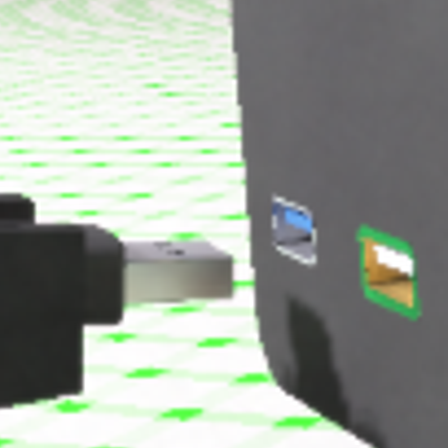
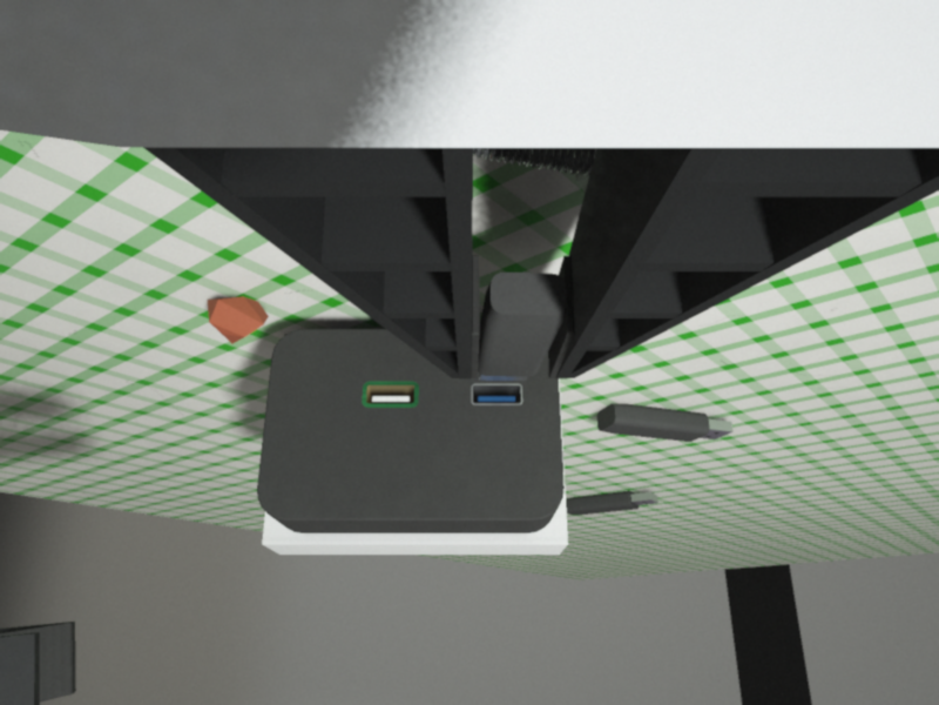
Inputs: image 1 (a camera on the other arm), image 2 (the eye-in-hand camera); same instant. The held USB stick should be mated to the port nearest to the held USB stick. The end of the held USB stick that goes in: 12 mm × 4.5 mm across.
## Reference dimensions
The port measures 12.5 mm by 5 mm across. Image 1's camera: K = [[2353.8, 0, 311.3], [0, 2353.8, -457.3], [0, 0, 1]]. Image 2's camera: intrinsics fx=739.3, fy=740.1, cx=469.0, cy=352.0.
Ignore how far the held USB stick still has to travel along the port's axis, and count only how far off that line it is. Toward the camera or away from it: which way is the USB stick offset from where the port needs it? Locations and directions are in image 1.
Away

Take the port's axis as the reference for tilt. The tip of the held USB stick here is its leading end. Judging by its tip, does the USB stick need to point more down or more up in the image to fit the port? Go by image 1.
up

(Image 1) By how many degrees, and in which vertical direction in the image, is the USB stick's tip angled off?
6° down

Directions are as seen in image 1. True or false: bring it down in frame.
False
